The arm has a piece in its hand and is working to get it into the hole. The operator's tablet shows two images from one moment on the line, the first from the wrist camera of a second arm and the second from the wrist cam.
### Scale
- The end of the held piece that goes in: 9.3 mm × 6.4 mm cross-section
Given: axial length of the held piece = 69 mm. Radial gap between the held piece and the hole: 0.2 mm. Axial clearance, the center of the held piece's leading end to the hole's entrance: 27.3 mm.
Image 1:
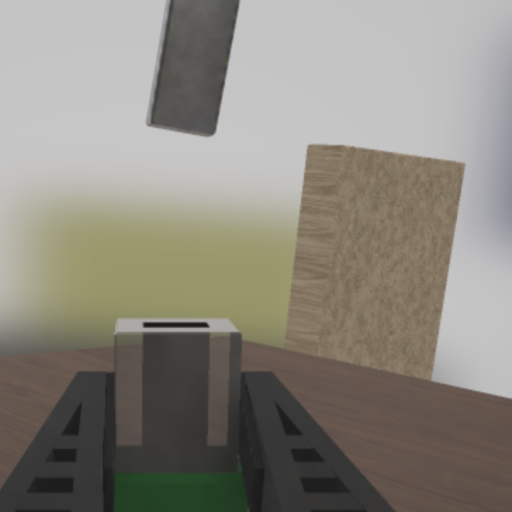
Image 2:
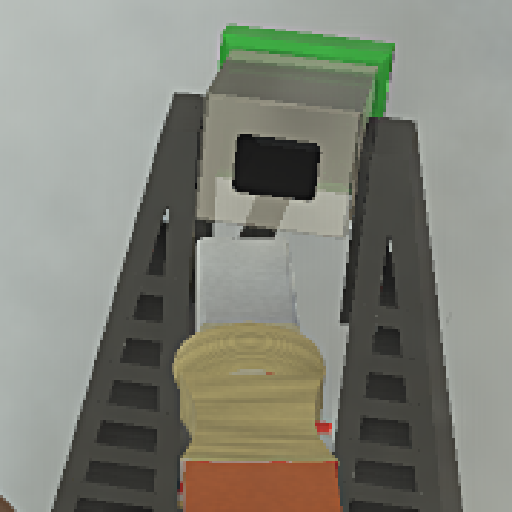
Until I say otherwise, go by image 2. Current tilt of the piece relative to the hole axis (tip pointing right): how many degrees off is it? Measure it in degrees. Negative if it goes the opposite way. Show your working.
Tip at (241, 266)
50 mm back along its center line: (259, 495)
If it were straight, that would be at (153, 481)
The difference has a component of 102.8 px right
At about 12.59 px/mm, that's 102.8 / 12.59 = 8.2 mm
Its back end leans asin(8.2 / 50) = 9° that way, so its tip points left
Final answer: -9
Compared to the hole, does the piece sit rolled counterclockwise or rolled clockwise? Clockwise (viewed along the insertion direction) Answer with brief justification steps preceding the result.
Across its tip, its midline runs from (198, 266) to (285, 266)
Matched to the hole, that would run from (198, 263) to (284, 269)
So it's rolled about 4° counterclockwise
Final answer: counterclockwise
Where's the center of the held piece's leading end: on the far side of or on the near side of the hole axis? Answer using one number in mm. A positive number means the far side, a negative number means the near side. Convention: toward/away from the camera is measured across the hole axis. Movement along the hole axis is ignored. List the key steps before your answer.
Image 2: tip at (241, 266), hole at (276, 168)
Image 1: tip at (179, 130), hole at (175, 324)
Let g be the gap along the axis, d the offset away from image 2's camera, and s the offset to the right in image 2
s ≈ 0.6 mm
In image 2 it looks 10.3 mm out along the axis: 0.31 g + 0.95 d = 10.3
In image 1 it looks 26.8 mm out along the axis: 0.99 g - 0.13 d - 0.03 s = 26.8
Solving: g = 27.3 mm, d = 1.9 mm
Final answer: 1.9
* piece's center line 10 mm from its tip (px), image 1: (193, 54)
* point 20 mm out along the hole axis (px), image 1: (177, 185)
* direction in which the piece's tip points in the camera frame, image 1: [-0.17, 0.96, 0.24]
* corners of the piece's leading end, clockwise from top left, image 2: (198, 237), (286, 238), (283, 294), (197, 294)
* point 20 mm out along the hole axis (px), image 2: (252, 224)
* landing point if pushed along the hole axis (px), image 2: (275, 185)
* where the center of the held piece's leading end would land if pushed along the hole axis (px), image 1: (177, 326)
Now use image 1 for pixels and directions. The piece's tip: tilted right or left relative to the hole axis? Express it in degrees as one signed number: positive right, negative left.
-10
